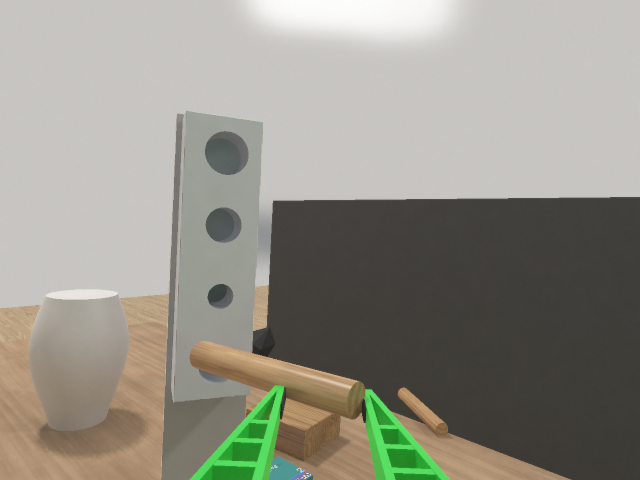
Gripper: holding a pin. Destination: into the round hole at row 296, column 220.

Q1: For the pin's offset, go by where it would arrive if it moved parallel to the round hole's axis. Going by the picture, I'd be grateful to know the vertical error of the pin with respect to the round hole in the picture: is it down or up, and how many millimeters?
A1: Down, 22 mm
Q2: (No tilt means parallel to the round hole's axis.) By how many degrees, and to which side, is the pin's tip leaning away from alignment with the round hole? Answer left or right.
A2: 31.2 degrees, left
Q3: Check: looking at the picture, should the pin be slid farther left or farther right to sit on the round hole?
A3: Farther right
